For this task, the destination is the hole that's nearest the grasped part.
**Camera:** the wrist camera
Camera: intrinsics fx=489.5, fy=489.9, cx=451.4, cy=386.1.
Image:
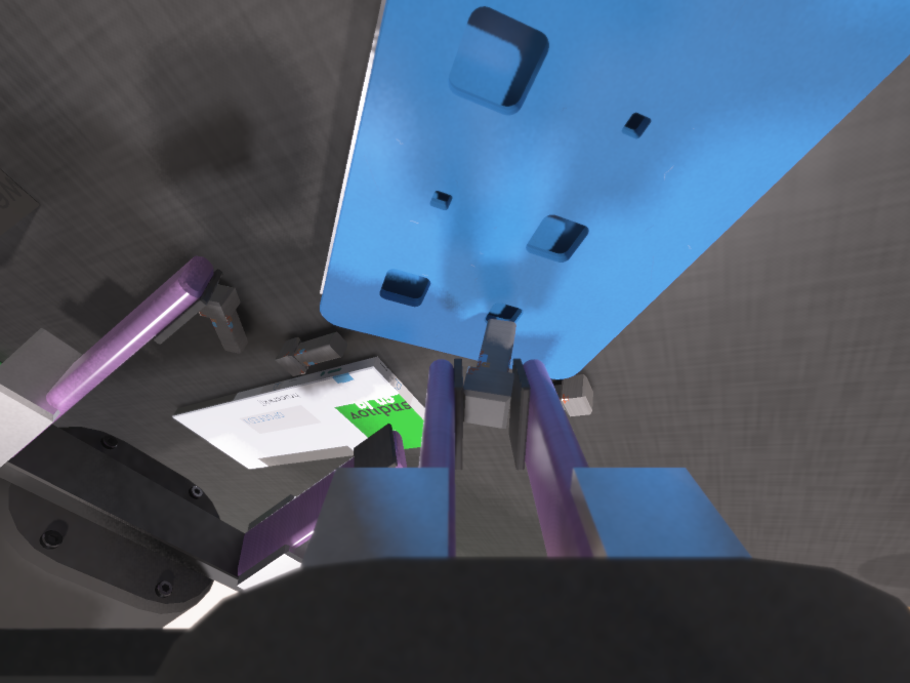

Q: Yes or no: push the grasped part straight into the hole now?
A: No. Tilt the grasped part's rear end 8.7° right and 12.8° farther from the camera, pivoting on its tip. Twist it 20.6° clockwise, as seen from its rear end. Shift the grasped part 0.9 mm right and 1.5 mm farther from the camera. Then guide it straight in.
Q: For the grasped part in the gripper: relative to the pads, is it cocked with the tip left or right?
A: Right
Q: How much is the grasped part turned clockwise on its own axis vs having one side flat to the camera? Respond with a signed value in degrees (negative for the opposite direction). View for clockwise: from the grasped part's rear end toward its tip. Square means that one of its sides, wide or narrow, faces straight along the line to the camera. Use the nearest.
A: -4.0
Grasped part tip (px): [500, 331]
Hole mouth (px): [503, 316]
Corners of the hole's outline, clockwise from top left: [496, 302], [523, 310], [510, 328], [483, 321]
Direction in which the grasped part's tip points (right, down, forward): [0.20, -0.69, 0.70]
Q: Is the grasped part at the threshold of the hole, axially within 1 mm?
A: No
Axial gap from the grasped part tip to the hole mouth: 7.0 mm
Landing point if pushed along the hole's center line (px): [500, 312]
